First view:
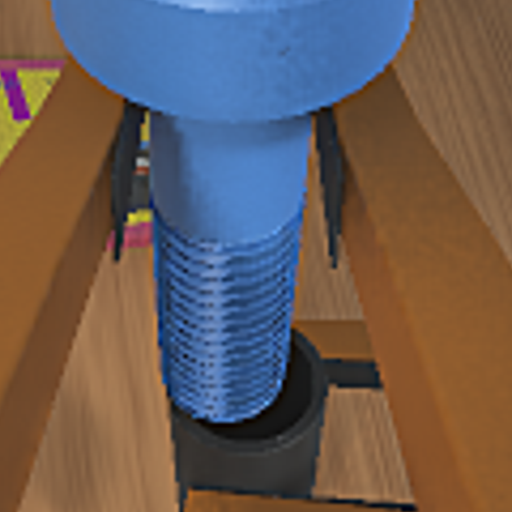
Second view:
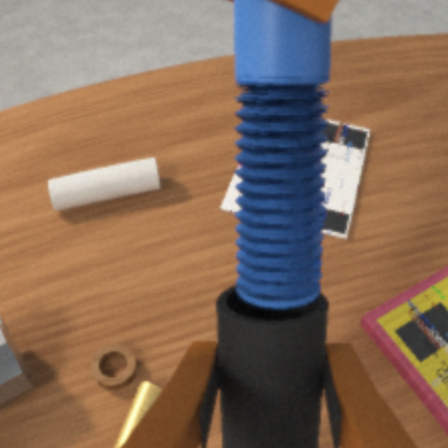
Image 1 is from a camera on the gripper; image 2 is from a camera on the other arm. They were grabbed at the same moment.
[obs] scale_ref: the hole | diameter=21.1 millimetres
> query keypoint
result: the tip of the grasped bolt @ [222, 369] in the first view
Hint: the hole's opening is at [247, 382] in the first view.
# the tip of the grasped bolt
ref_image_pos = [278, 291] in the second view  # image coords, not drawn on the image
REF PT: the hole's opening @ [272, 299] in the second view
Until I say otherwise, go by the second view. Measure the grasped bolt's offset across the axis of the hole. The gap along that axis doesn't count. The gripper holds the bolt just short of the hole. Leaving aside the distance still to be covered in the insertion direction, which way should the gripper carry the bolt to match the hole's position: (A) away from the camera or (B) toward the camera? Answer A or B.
B

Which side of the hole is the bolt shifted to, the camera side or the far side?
The far side, 4.2 mm.

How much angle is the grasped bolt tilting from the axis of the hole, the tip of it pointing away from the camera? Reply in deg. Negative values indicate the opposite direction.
1
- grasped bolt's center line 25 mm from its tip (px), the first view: [224, 284]
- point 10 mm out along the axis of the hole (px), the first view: [248, 350]
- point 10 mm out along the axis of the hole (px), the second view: [273, 258]
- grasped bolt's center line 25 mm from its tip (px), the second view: [280, 186]
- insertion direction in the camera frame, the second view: [-0.01, 0.86, 0.51]
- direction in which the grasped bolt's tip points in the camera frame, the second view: [-0.01, 0.85, 0.52]
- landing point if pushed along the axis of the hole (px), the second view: [278, 292]
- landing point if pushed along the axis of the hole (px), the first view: [222, 370]

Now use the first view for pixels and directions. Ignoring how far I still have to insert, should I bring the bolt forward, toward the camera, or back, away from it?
I should bring it forward.

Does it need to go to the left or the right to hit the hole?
right

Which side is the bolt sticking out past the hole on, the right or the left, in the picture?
left
